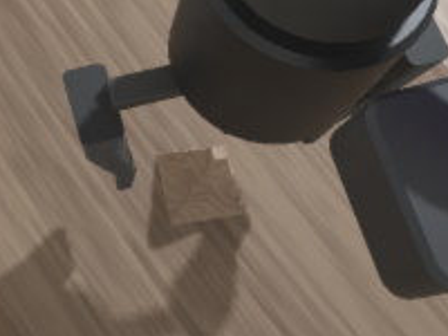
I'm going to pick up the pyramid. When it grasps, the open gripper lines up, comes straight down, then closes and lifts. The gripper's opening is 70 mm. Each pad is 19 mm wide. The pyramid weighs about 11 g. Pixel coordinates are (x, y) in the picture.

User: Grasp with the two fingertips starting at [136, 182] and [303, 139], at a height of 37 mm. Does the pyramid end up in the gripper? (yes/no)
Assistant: yes
